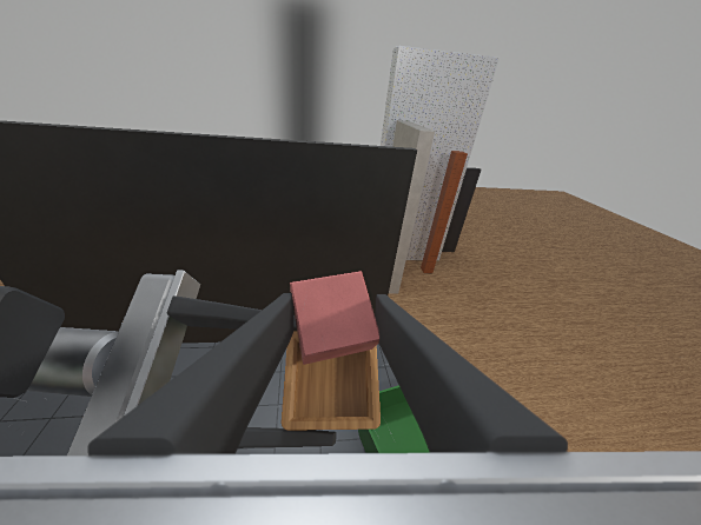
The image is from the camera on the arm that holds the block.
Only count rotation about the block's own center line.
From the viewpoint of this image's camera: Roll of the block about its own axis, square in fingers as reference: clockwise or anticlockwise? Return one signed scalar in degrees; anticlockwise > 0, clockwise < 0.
14

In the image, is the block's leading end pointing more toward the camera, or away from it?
away
